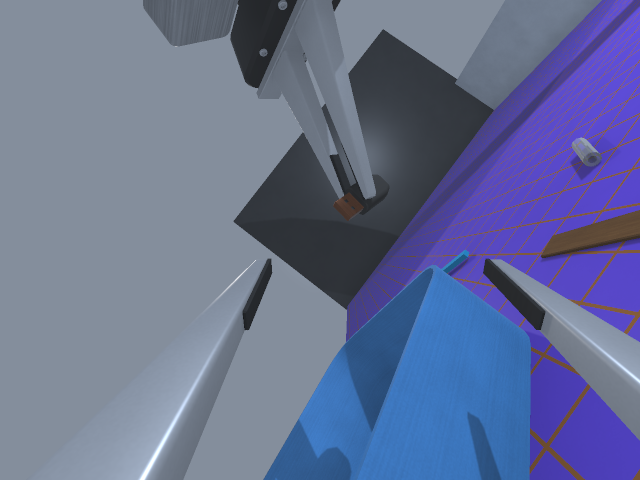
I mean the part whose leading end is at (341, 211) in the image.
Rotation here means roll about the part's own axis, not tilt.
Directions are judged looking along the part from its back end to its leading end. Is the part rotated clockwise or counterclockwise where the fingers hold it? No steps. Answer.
clockwise
